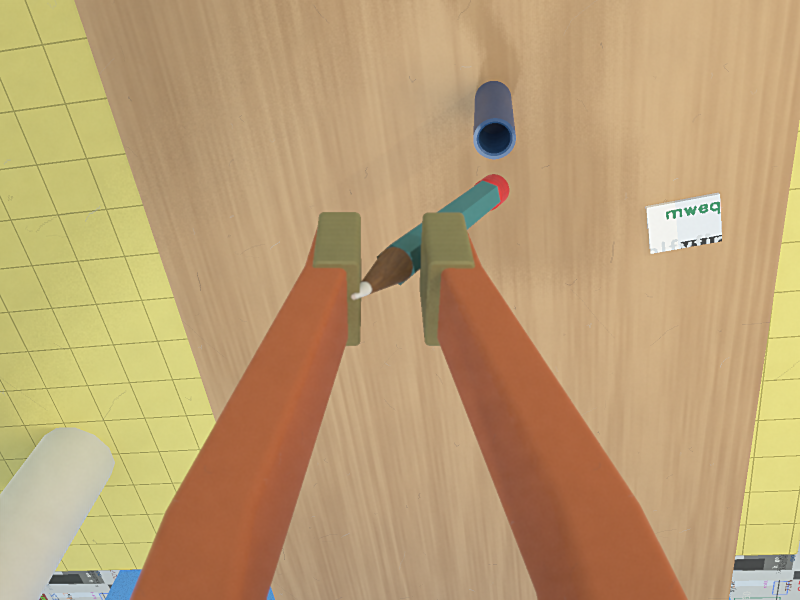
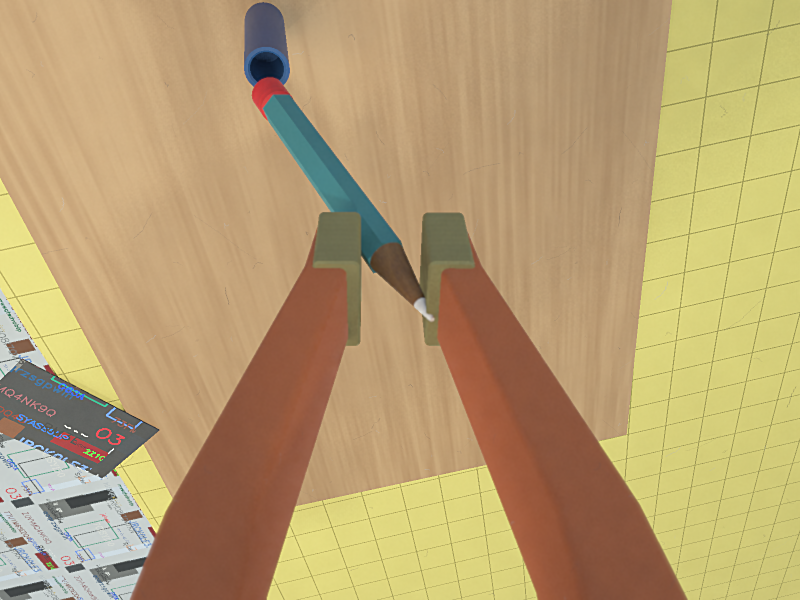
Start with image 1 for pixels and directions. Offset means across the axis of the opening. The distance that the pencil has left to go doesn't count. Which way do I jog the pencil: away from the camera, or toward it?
toward
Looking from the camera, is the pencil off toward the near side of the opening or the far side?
Far side
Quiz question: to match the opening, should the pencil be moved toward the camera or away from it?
Toward it
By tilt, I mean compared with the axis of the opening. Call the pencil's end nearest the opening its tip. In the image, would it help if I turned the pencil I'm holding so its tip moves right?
No
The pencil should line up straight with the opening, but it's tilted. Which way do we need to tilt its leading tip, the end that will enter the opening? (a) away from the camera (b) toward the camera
b
